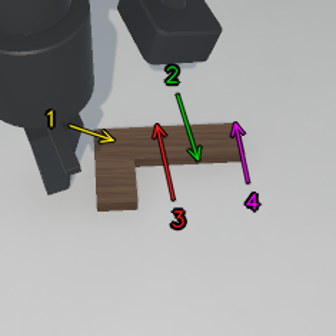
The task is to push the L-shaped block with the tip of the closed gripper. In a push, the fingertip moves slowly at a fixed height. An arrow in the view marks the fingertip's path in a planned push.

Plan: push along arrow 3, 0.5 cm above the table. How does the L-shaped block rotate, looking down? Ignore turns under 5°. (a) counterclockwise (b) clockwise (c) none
a
